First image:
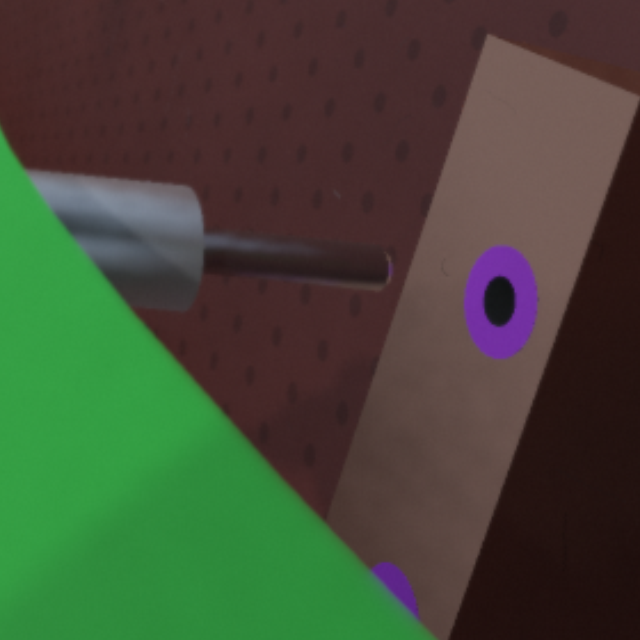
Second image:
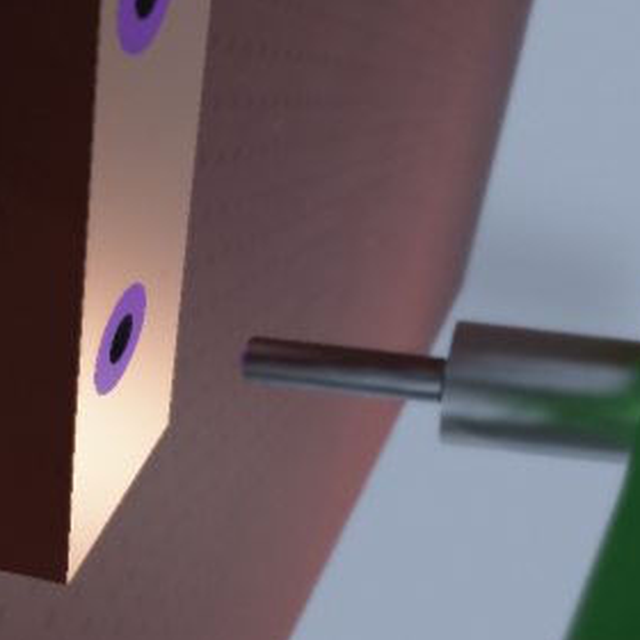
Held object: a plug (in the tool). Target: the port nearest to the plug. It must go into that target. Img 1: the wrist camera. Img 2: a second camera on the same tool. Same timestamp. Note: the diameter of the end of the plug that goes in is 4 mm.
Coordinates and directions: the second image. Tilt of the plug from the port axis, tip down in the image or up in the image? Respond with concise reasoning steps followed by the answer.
Tip at [243, 358]
30 mm back along its center line: [587, 396]
If it were straight, that would be at [579, 436]
The difference has a component of 40.4 px up in the image
At about 11.79 px/mm, that's 40.4 / 11.79 = 3.4 mm
Its rear end leans asin(3.4 / 30) = 7° that way, so its tip points down in the image
=> Down
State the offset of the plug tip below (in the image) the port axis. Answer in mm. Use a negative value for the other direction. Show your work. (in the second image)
Tip at [243, 358], port at [120, 338]
Gap along the axis ≈ 10.2 mm
Pushed straight in, it lands at [127, 331]
Its miss has a component of 8.7 px up in the image
Scale that way ≈ 12.17 px/mm
Offset = 8.7 / 12.17 = 0.7 mm
=> -0.7
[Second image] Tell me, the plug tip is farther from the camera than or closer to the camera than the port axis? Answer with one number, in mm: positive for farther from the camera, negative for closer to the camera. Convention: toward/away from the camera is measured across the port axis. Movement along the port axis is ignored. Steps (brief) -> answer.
The second image: tip at [243, 358], port at [120, 338]
The first image: tip at [384, 268], port at [499, 301]
Let g be the gap along the axis, d the offset away from the second image's camera, and s the offset downward in the second image
s ≈ -0.7 mm
In the second image it looks 10.1 mm out along the axis: 0.96 g + 0.29 d = 10.1
In the first image it looks -0.5 mm across the axis (down is positive): -0.86 d - 0.51 s = -0.5
Solving: g = 10.2 mm, d = 1.0 mm
=> 1.0
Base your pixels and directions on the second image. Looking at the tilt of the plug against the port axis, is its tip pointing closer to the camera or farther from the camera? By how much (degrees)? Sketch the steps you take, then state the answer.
If it were straight, the plug would be seen about 79° from end-on
It's seen about 75° from end-on
Its rear end leans 79 - 75 = 4° closer to the camera, so its tip points farther from the camera
=> 4° farther
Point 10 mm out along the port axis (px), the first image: [392, 276]
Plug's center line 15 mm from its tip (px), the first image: [217, 251]
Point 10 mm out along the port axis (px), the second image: [236, 365]
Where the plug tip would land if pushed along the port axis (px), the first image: [491, 293]
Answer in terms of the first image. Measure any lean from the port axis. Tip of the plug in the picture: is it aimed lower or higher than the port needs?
higher
